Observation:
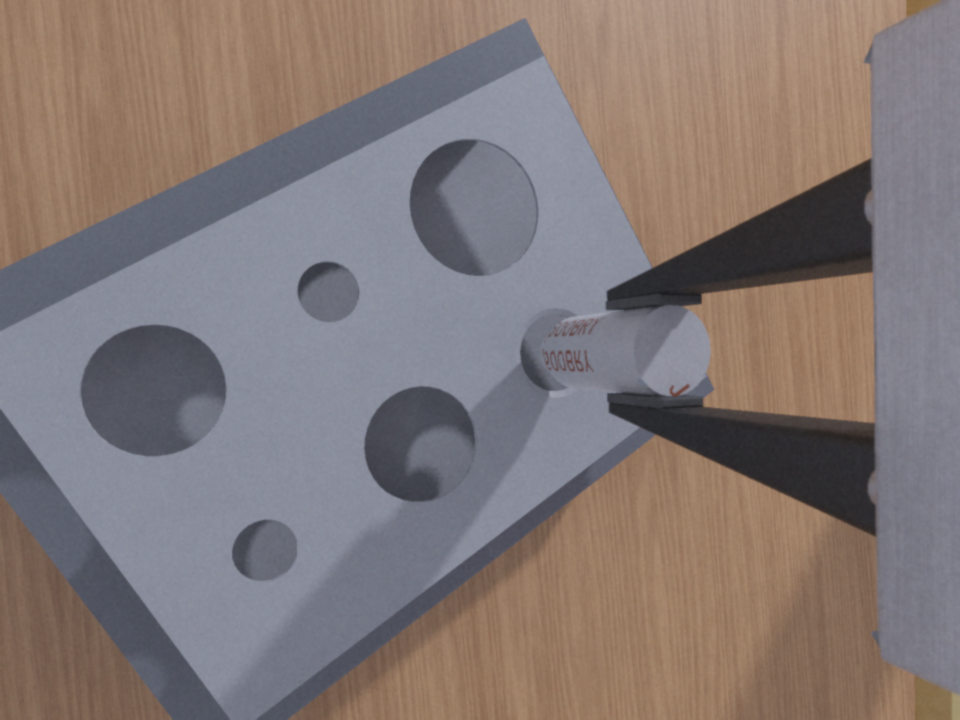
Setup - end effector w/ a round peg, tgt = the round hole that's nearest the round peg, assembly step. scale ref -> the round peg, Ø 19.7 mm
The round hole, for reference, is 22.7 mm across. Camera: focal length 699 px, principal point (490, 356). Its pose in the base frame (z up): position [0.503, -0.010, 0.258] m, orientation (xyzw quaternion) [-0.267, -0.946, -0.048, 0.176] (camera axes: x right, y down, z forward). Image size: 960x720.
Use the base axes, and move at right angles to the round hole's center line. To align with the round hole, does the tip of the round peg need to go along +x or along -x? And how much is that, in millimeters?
-x, 1 mm

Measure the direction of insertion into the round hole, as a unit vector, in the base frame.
[0.00, 0.00, -1.00]

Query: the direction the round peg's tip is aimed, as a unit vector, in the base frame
[0.00, 0.00, -1.00]

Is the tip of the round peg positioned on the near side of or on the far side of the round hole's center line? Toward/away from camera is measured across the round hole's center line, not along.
Near side

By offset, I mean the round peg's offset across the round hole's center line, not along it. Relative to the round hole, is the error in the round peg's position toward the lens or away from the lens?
Toward the lens
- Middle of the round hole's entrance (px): (556, 352)
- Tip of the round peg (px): (558, 353)
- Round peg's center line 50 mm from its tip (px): (659, 350)
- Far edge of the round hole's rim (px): (590, 352)
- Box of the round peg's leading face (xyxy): [539, 332, 576, 373]
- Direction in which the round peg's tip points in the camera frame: [-0.36, 0.01, 0.93]
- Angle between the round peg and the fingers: 0°
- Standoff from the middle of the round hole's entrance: 3 mm
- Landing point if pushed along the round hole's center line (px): (553, 353)
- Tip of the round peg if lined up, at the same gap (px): (561, 352)
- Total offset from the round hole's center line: 1 mm
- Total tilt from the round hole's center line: 0°
